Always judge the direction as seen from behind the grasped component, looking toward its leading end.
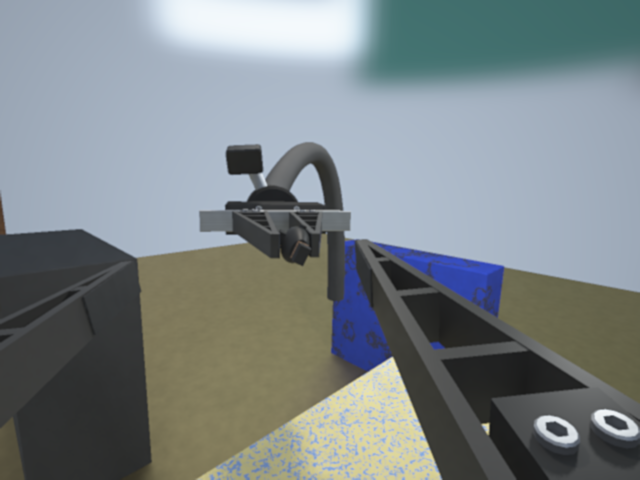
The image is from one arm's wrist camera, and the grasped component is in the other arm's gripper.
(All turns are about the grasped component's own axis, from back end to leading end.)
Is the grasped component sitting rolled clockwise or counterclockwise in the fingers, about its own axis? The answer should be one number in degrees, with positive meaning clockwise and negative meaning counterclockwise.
-25
